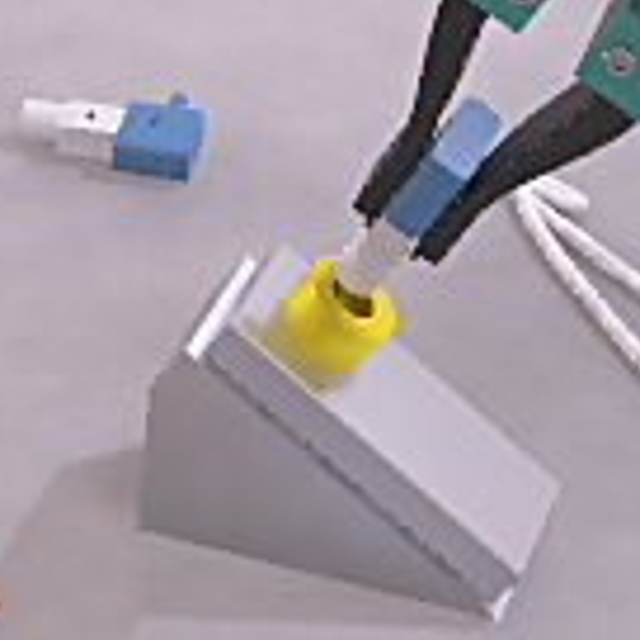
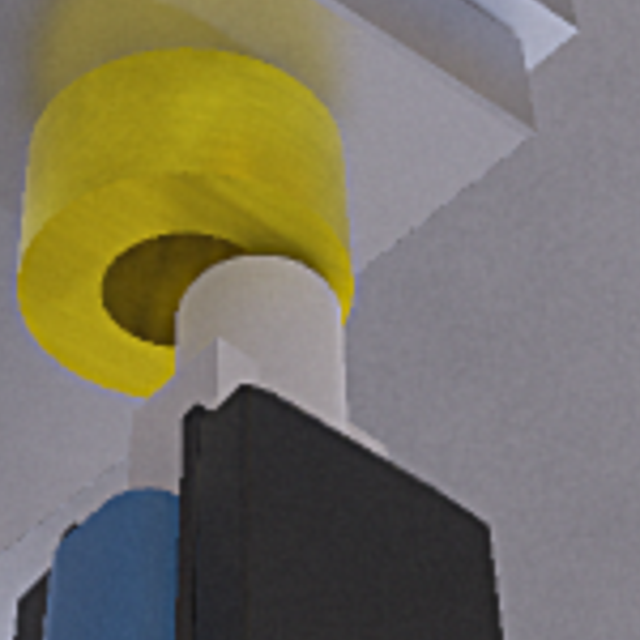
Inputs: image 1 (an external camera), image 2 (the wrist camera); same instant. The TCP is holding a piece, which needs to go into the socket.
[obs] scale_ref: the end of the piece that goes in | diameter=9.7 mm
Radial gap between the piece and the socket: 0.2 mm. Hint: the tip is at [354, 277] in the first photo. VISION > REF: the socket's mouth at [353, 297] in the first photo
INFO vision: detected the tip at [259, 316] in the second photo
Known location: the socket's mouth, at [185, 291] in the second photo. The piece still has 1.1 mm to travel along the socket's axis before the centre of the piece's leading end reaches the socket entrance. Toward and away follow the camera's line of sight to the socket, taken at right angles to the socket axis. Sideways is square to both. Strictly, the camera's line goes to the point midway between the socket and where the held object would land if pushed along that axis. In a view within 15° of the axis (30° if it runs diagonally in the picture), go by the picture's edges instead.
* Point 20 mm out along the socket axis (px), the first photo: [418, 232]
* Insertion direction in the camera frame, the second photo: [-0.02, -0.61, 0.79]
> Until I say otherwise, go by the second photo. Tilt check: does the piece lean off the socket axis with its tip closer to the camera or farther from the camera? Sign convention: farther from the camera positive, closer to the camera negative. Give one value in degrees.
+8
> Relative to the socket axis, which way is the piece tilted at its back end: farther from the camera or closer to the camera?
Closer
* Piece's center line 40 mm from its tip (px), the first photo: [464, 141]
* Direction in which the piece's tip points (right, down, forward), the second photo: [0.00, -0.49, 0.87]
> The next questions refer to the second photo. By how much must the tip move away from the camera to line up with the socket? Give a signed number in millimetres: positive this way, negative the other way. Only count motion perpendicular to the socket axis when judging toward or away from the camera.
-1.0
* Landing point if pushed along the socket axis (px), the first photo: [351, 280]
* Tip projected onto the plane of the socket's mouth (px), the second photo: [259, 302]
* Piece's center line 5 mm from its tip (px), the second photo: [260, 374]
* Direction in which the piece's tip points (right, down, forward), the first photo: [-0.44, 0.52, 0.74]
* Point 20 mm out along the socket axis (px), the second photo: [184, 581]
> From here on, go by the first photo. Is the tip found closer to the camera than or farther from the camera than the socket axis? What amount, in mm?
Farther, 3.6 mm
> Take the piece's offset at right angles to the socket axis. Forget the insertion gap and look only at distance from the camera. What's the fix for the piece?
Move it toward the camera.
